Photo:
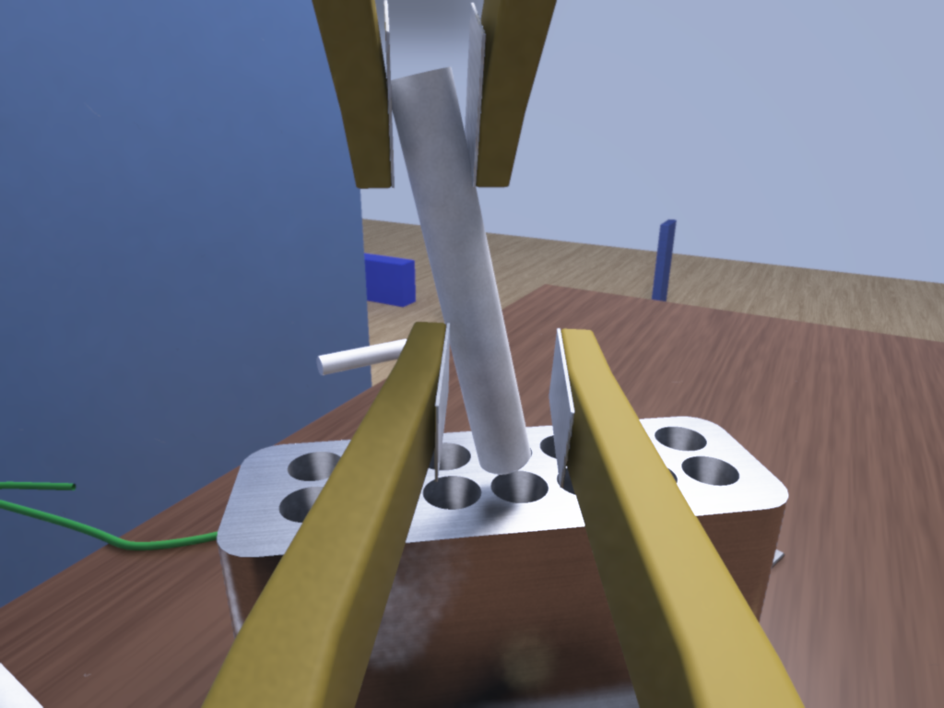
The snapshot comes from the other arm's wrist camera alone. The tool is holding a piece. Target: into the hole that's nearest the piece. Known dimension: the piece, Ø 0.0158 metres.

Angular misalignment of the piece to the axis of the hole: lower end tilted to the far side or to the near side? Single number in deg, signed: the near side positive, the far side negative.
-2
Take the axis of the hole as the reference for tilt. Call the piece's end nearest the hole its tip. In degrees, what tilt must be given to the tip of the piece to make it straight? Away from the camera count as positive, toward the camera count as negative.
-2°
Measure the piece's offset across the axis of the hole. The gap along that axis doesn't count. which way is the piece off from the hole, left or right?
left
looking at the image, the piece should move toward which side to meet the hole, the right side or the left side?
the right side
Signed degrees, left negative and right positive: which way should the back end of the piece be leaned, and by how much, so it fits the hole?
+12°
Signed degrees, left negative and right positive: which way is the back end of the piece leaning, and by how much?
-12°
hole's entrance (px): (519, 486)
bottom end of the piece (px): (505, 460)
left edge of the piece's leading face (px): (482, 463)
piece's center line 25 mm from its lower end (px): (489, 387)
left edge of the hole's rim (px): (490, 484)
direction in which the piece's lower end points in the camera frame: [0.21, 0.90, 0.39]
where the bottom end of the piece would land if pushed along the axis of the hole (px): (504, 486)
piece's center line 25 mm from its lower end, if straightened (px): (507, 384)
